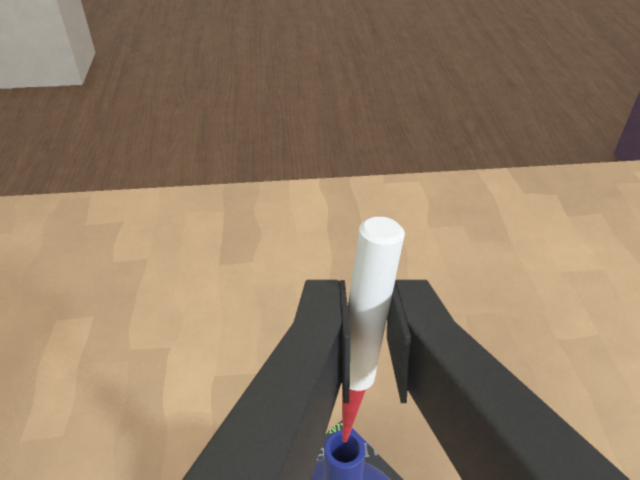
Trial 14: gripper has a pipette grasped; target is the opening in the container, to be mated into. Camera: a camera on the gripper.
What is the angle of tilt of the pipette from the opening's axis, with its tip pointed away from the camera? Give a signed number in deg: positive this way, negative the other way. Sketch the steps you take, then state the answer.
If it were straight, the pipette would be seen about 28° from end-on
It's seen about 35° from end-on
Its rear end leans 35 - 28 = 7° further from the camera, so its tip points nearer to the camera
Final answer: -7
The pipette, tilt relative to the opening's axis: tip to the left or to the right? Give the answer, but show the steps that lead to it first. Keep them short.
Tip at [344, 439]
50 mm back along its center line: [366, 318]
If it were straight, that would be at [350, 336]
The difference has a component of 14.5 px to the right
At about 4.15 px/mm, that's 14.5 / 4.15 = 3.5 mm
Its rear end leans asin(3.5 / 50) = 4° that way, so its tip points to the left
Final answer: left
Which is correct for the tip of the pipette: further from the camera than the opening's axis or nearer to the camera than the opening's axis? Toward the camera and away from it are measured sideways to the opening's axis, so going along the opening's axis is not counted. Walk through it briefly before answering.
Tip at [344, 439], opening at [344, 448]
Gap along the axis ≈ 7.0 mm
Pushed straight in, it lands at [344, 451]
Its miss has a component of 3.1 px nearer to the camera
Scale that way ≈ 3.1 px/mm
Offset = 3.1 / 3.1 = 1.0 mm
Final answer: nearer
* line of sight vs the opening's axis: 27 degrees
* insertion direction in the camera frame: [0.00, 0.72, 0.69]
